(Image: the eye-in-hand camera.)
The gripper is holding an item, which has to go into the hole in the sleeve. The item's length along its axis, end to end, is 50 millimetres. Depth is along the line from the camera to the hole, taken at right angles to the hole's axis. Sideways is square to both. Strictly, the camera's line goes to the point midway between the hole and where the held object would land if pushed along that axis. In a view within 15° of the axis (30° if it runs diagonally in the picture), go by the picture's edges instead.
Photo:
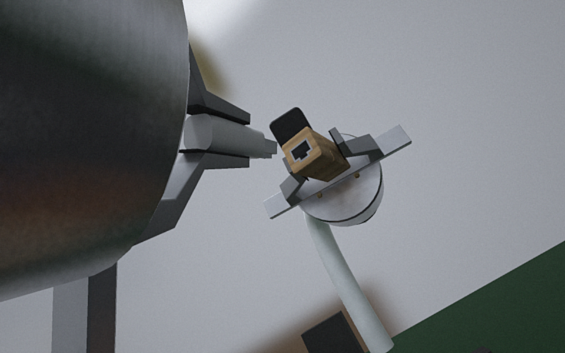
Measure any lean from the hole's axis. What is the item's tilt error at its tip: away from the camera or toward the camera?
The tip is off by 9° away from the camera.
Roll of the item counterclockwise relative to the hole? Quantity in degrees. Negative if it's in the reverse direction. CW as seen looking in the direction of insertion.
-33
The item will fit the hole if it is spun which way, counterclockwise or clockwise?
counterclockwise
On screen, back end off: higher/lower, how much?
Lower, 3°
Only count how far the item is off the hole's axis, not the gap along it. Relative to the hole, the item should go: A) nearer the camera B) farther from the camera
A
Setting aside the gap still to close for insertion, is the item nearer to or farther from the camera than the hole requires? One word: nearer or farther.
farther
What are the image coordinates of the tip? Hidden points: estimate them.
(268, 148)
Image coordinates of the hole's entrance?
(300, 150)
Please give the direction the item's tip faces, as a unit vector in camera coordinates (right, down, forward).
[0.47, 0.02, 0.88]
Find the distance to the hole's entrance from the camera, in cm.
15.3 cm
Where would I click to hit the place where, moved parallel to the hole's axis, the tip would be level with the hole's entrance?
(290, 156)
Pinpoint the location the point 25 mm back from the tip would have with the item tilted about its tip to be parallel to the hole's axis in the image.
(235, 136)
